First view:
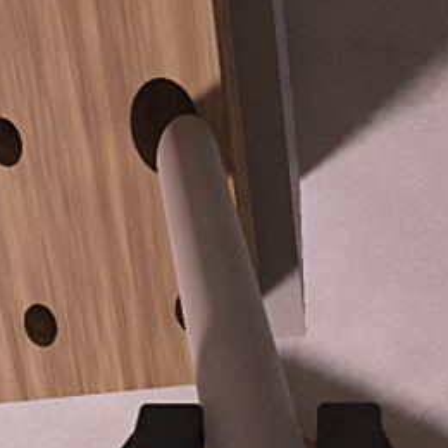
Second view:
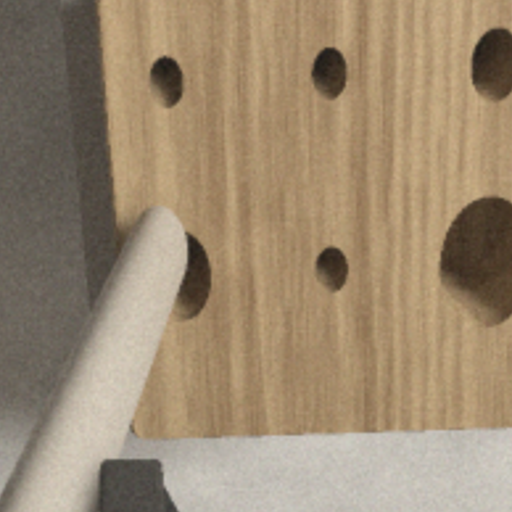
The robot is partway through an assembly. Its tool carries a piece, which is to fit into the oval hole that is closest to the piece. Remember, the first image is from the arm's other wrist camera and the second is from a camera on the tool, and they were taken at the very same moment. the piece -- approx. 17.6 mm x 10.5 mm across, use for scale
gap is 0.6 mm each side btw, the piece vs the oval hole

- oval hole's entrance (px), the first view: (165, 128)
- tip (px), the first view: (188, 160)
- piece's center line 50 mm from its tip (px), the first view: (232, 352)
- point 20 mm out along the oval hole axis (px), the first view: (152, 188)
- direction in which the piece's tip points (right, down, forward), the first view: [-0.25, -0.34, 0.91]
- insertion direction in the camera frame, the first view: [-0.06, -0.33, 0.94]
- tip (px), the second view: (158, 251)
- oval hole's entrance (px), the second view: (178, 276)
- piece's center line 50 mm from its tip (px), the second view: (82, 429)
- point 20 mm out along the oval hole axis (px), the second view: (179, 341)
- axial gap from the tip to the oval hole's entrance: 1.2 mm
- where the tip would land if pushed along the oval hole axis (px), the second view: (158, 247)
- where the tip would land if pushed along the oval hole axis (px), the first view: (188, 157)

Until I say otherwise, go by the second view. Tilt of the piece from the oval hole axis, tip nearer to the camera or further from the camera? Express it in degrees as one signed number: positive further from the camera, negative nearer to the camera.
+1

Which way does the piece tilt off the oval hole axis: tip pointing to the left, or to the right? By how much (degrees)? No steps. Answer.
right, 11°

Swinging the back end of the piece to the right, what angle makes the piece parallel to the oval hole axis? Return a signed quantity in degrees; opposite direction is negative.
+11

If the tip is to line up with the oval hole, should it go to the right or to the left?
right

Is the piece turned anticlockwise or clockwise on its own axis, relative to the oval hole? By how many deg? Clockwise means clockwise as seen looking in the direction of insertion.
clockwise, 4°

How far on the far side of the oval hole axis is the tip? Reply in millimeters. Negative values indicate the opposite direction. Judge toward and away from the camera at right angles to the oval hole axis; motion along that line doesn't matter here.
-5.7

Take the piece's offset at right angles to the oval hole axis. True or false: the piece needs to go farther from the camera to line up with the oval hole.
True
